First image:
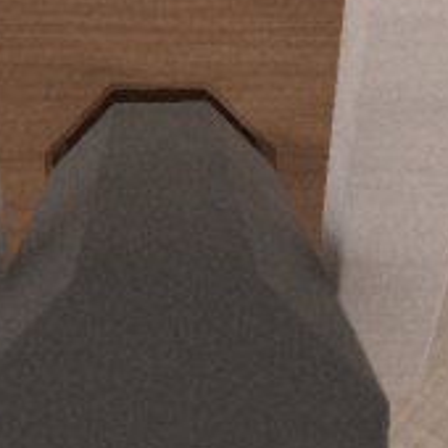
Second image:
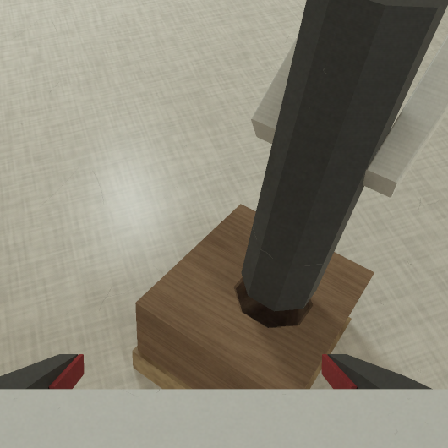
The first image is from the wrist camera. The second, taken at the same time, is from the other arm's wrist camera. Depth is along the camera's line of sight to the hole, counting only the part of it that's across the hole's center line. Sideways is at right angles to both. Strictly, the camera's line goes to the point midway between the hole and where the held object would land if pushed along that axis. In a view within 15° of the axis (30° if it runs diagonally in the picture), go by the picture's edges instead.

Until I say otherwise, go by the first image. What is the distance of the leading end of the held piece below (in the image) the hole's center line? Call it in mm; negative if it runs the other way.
0.1

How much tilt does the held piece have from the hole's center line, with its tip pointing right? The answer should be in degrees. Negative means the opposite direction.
0

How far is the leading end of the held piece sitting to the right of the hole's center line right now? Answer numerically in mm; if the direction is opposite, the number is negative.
0.2
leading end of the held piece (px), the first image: (163, 213)
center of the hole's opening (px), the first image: (161, 200)
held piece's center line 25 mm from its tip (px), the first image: (164, 248)
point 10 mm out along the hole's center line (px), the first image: (161, 211)
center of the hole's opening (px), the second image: (273, 296)
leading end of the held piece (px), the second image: (278, 281)
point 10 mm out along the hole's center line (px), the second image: (277, 282)
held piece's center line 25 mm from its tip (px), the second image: (292, 241)
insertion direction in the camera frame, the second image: [-0.09, 0.64, 0.76]
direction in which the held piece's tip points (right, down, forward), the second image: [-0.09, 0.64, 0.76]
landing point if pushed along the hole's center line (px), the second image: (273, 296)
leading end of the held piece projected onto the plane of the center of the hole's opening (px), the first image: (163, 201)

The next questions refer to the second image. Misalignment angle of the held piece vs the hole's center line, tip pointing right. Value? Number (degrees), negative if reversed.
0
